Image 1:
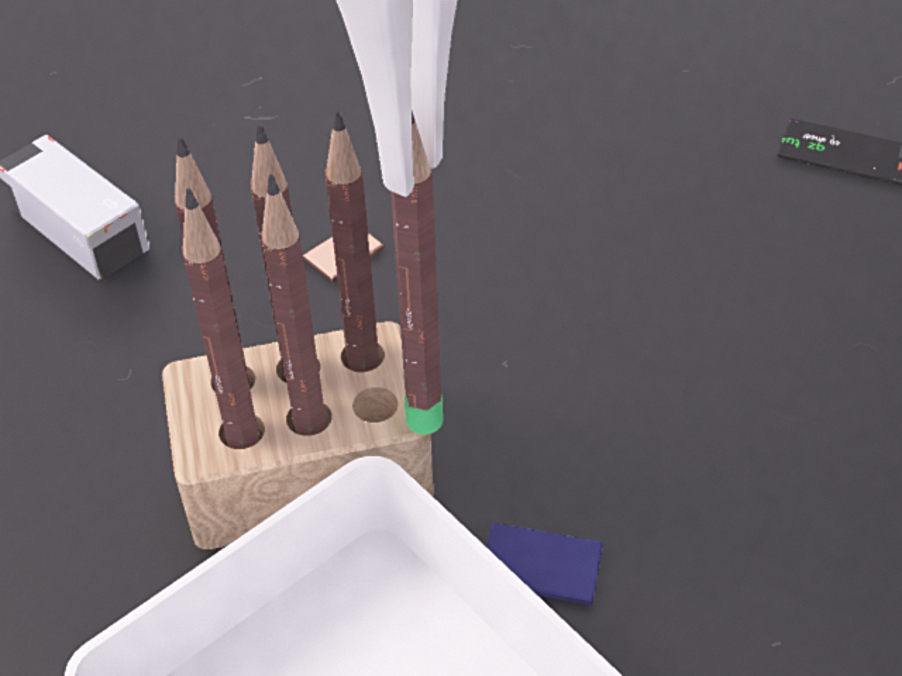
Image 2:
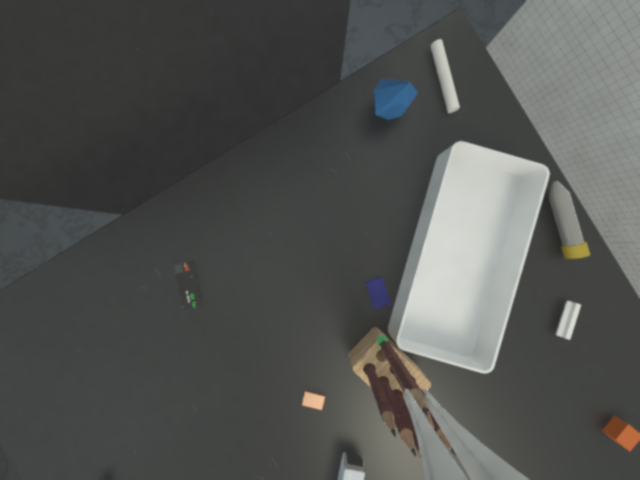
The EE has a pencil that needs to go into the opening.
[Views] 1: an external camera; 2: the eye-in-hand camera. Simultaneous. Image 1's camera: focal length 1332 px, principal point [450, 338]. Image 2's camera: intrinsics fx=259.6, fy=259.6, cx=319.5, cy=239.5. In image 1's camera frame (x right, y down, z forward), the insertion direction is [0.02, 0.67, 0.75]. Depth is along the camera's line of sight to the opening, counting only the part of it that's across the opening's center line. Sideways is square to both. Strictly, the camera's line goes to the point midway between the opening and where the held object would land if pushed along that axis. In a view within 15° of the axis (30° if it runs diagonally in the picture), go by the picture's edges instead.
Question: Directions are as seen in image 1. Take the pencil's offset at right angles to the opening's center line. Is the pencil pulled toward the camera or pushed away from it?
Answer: pulled
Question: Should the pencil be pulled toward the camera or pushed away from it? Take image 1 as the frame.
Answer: pushed
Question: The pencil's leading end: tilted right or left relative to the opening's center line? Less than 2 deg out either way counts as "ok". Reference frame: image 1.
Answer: ok
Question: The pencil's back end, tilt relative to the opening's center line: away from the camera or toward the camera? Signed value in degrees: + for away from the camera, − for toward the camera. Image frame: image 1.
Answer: 0
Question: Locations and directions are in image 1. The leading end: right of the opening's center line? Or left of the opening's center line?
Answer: Right
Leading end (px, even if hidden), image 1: [424, 421]
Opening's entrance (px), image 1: [375, 404]
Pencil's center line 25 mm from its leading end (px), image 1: [421, 365]
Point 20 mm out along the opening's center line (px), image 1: [371, 360]
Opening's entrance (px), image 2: [382, 355]
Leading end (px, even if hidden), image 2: [381, 340]
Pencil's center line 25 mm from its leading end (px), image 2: [388, 350]
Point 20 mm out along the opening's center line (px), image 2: [387, 364]
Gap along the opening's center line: 1.9 mm
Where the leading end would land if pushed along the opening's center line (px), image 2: [381, 339]
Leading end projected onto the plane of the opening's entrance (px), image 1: [424, 425]
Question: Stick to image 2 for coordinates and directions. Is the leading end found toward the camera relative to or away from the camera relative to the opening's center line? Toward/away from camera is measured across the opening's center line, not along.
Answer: Toward
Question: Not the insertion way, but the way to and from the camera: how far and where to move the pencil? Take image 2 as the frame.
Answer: 15.0 mm farther from the camera
